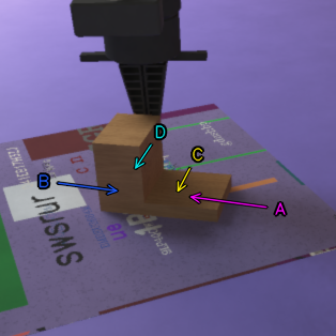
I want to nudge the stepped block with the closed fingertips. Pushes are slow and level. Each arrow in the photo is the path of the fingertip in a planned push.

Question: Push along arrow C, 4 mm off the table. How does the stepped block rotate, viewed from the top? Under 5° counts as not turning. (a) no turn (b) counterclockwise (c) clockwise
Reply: c
